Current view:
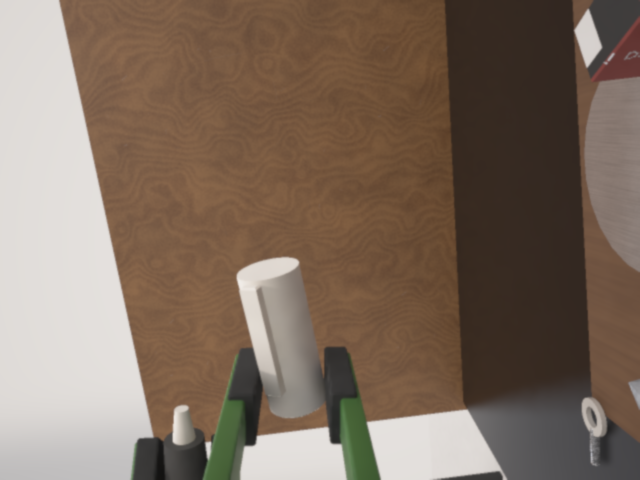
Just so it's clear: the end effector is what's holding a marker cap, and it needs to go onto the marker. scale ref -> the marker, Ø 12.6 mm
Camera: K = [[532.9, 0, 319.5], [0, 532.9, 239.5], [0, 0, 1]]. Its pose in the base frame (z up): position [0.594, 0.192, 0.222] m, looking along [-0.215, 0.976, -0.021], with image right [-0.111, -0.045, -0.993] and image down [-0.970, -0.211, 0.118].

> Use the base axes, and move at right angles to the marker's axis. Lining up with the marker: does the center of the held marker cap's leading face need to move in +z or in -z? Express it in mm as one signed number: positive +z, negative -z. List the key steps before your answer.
Move right ≈ -32.4 mm, along [-0.08, 0.13, -0.99]
Move away from the camera ≈ 6.2 mm, along [0.01, 0.99, 0.13]
z: -32.4 × -0.99 + 6.2 × 0.13 = 32.9 mm
Answer: +32.9

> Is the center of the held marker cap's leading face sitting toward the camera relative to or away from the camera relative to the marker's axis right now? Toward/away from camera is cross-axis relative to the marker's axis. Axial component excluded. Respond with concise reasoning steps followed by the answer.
Leading end at (298, 400), marker at (181, 408)
Gap along the axis ≈ 1.7 mm
Pushed straight on, it lands at (298, 406)
Its miss has a component of 11.2 px toward the camera
Scale that way ≈ 1.81 px/mm
Offset = 11.2 / 1.81 = 6.2 mm
Answer: Toward

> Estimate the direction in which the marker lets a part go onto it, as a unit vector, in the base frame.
[-1.00, 0.00, 0.08]

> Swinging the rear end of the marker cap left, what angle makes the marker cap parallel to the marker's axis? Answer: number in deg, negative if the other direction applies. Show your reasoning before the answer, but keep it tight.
Leading end at (298, 400)
30 mm back along its center line: (275, 302)
If it were straight, that would be at (294, 298)
The difference has a component of 19.1 px left
At about 3.75 px/mm, that's 19.1 / 3.75 = 5.1 mm
Its rear end leans asin(5.1 / 30) = 10° that way, so its leading end points right
Answer: -10

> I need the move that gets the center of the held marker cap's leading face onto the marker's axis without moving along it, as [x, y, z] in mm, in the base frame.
[2.7, 1.8, 32.9]

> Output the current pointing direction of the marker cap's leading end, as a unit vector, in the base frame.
[-1.00, 0.05, -0.08]

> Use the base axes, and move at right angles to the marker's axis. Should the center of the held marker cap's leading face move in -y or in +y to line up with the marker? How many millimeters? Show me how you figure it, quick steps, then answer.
Move right ≈ -32.4 mm, along [-0.08, 0.13, -0.99]
Move away from the camera ≈ 6.2 mm, along [0.01, 0.99, 0.13]
y: -32.4 × 0.13 + 6.2 × 0.99 = 1.9 mm
Answer: +y, 1.9 mm

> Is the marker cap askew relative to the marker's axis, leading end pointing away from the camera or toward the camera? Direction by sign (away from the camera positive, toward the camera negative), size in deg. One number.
+2

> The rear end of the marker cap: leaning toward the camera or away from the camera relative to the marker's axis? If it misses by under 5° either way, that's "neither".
neither
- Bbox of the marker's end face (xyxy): [174, 405, 188, 412]
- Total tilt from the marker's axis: 10°
